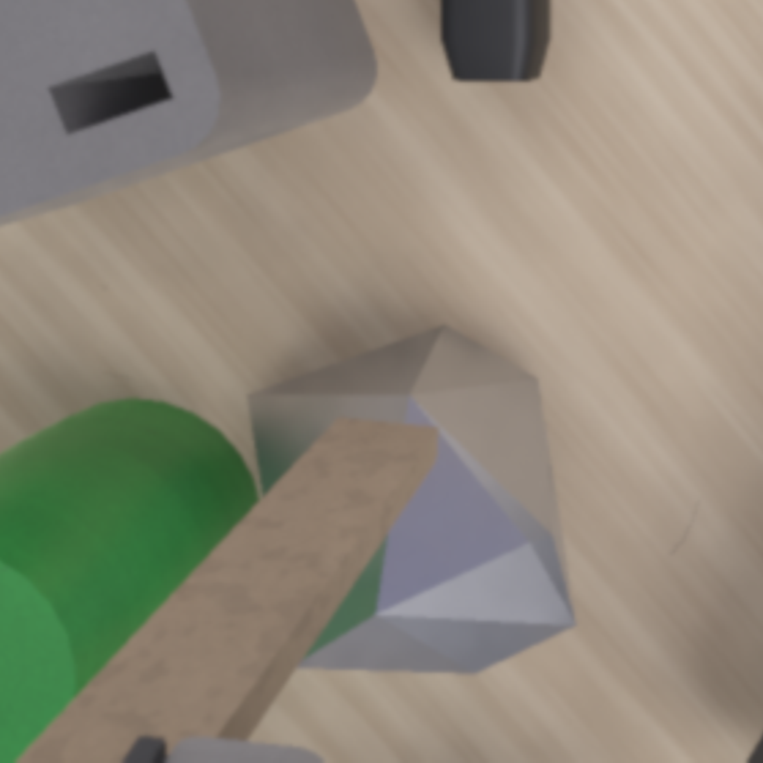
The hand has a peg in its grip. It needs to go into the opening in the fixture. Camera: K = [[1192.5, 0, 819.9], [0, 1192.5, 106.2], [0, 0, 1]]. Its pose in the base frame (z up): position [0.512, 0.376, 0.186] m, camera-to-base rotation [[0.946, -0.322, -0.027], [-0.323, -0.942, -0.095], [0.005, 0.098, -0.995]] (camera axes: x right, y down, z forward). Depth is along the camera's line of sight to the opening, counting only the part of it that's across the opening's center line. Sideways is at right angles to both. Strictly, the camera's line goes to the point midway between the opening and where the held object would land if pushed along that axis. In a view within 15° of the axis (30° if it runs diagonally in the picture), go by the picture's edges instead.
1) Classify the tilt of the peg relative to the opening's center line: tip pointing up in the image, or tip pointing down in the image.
Up

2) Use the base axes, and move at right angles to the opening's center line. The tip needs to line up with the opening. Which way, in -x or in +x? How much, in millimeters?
16.3 mm -x

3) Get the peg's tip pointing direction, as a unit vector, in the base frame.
[0.00, 0.05, -1.00]

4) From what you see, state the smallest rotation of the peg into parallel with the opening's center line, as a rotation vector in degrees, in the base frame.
[-3, 0, 0]

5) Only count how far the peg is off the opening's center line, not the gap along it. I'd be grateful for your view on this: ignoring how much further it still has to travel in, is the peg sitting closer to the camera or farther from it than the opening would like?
closer

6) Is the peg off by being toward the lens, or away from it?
Toward the lens, 10.1 mm.

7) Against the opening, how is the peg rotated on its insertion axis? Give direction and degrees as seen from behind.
Clockwise 25°

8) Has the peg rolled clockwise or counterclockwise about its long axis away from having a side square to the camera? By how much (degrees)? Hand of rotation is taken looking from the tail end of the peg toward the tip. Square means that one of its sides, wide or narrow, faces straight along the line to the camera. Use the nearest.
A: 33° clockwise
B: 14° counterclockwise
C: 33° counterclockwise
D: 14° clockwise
C

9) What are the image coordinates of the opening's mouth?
[110, 92]

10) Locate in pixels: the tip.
[388, 437]

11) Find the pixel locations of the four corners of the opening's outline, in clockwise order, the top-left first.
[47, 87], [154, 50], [173, 98], [67, 135]

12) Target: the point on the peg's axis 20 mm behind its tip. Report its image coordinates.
[321, 522]

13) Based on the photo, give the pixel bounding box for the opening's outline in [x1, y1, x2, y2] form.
[47, 50, 173, 135]

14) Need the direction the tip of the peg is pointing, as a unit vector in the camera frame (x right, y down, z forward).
[-0.02, -0.15, 0.99]

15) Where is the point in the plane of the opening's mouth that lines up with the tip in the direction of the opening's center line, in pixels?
[394, 432]
